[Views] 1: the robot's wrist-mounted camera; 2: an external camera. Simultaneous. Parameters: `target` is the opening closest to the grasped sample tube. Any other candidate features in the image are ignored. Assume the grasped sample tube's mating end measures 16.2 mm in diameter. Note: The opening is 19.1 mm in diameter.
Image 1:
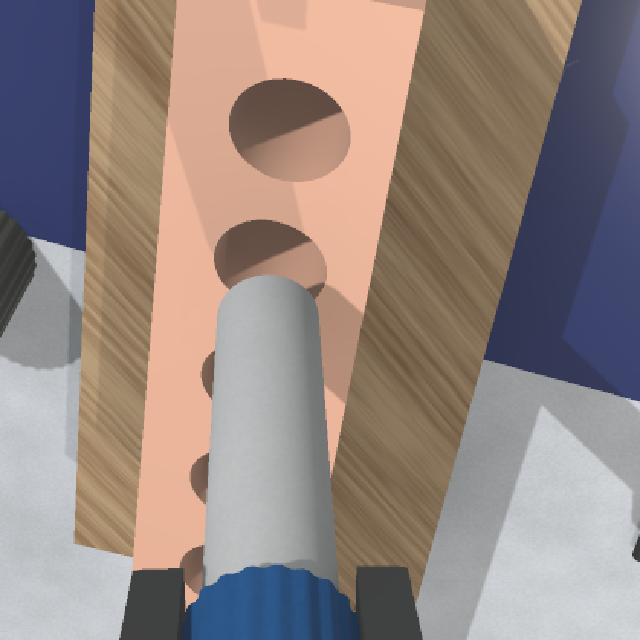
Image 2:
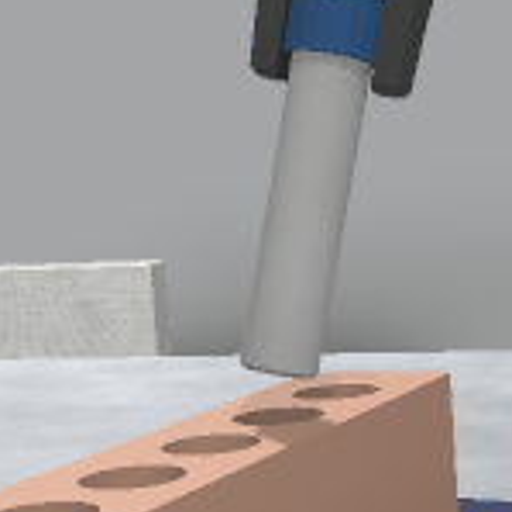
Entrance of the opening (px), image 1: [270, 266]

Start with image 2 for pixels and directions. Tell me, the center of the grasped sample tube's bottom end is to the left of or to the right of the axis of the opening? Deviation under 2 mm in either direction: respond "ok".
ok
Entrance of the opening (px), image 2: [278, 416]
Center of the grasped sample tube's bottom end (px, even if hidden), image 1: [268, 315]
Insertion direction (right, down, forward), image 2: [0.07, 0.99, 0.11]
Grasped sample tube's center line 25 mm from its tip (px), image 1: [268, 415]
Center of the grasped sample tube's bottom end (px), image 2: [277, 372]

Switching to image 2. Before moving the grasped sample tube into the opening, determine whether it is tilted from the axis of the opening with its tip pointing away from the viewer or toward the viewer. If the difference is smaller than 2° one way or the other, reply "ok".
Toward

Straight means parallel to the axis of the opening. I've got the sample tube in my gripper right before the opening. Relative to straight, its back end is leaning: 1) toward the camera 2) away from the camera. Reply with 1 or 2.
2
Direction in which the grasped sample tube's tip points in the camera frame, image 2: [-0.17, 0.98, 0.02]
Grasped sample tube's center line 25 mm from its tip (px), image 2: [299, 249]

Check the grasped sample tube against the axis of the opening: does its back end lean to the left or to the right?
Right

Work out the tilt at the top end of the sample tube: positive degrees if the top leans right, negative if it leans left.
+14°
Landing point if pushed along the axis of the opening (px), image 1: [278, 277]
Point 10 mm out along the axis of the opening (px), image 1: [257, 306]

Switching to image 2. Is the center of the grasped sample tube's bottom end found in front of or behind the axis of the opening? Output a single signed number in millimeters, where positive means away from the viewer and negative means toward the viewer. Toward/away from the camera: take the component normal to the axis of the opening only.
-2.5
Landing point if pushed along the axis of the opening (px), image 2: [281, 418]
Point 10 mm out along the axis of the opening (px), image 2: [274, 367]
